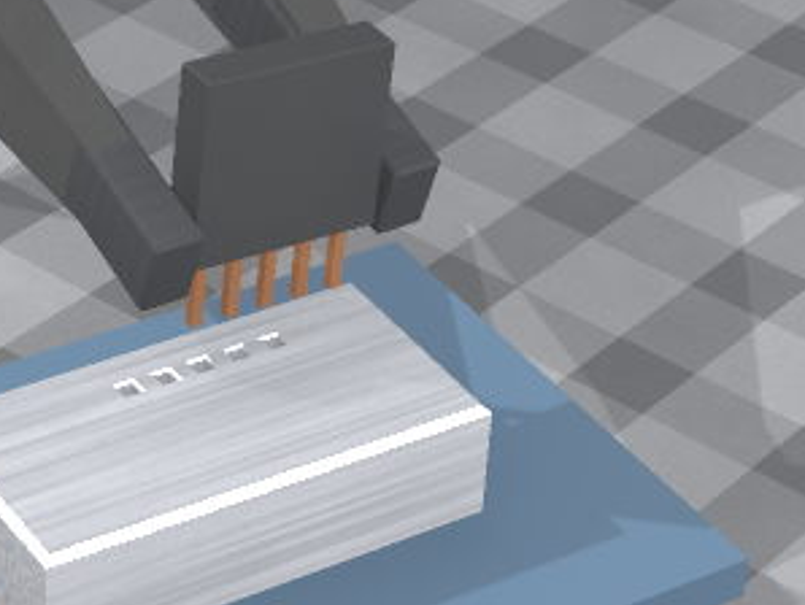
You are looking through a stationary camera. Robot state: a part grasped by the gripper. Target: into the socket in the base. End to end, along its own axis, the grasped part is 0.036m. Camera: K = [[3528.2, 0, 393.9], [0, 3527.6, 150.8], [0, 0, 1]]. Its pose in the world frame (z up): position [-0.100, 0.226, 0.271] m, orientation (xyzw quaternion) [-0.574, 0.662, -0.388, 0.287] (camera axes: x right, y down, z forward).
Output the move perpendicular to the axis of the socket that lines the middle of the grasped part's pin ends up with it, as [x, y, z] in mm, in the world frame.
[-10.7, 8.9, 0.0]
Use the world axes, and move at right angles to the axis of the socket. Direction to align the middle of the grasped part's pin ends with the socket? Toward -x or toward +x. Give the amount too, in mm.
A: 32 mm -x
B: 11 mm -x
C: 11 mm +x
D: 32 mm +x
B
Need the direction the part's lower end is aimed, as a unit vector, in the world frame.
[-0.03, 0.05, -1.00]
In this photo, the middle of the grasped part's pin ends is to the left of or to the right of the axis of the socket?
right
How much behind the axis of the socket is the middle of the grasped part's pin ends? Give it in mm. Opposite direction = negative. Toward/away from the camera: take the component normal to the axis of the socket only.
12
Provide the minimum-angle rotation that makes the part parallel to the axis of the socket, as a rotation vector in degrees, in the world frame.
[-3, -2, 0]
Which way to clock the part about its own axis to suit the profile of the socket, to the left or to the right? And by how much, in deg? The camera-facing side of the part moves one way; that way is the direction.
left, 1.2 degrees
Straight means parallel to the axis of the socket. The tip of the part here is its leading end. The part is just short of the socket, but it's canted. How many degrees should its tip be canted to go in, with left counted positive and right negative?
-2.6°
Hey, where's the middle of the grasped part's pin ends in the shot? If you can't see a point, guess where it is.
[263, 304]
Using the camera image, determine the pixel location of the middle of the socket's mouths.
[202, 364]
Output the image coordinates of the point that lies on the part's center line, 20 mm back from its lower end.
[278, 164]
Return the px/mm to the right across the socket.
8.3
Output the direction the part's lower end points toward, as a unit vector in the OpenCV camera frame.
[-0.11, 0.86, 0.50]
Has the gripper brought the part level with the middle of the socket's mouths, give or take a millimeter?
yes
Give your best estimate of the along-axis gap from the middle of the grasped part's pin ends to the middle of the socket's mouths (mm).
1 mm
